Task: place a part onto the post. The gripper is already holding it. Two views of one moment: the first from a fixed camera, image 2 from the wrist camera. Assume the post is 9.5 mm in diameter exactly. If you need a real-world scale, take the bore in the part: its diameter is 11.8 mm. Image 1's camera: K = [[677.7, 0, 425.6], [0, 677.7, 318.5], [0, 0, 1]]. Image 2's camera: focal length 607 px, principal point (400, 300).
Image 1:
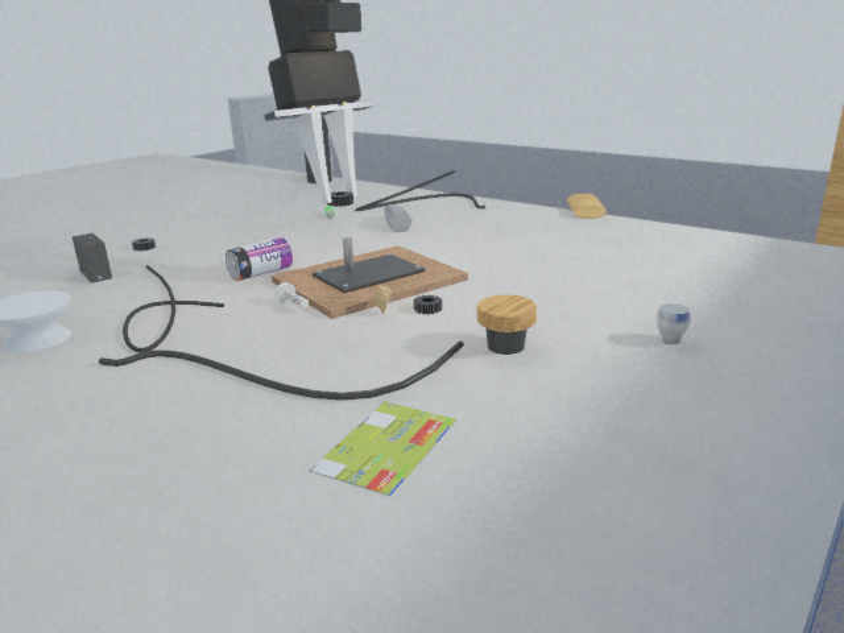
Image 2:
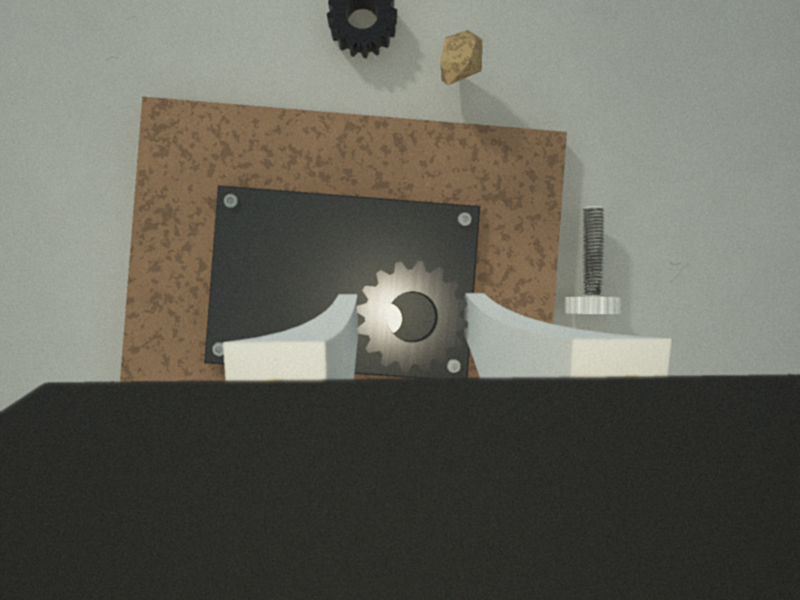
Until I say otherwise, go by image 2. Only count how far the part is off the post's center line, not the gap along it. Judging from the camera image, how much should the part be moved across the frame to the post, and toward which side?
5.9 mm toward the left

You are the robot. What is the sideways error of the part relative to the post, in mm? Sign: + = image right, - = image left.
+5.9 mm

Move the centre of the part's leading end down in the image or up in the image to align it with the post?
Down

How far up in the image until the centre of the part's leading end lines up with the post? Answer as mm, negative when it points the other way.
-1.5
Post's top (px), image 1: (347, 238)
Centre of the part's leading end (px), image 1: (340, 203)
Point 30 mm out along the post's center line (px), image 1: (344, 208)
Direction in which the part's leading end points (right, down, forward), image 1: [0.02, 0.92, 0.39]
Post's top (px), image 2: (385, 318)
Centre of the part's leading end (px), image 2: (410, 316)
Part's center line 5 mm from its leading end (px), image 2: (411, 316)
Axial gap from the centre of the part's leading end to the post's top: 35.7 mm
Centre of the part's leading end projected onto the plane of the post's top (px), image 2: (405, 313)
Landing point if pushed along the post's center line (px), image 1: (343, 239)

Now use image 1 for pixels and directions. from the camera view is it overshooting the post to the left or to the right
to the left

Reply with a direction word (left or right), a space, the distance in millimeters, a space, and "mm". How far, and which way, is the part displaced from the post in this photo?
left 4.2 mm
